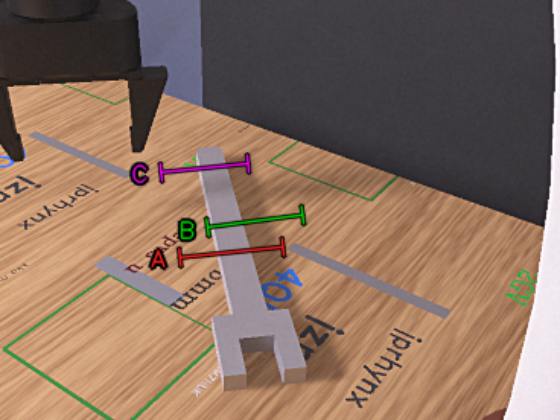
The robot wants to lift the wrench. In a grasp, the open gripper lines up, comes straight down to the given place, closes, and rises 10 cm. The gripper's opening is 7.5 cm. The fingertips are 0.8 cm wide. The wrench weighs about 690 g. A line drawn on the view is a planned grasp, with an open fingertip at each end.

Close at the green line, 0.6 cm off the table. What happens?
It swings in the fingers, since they grip too far from its center of mass.
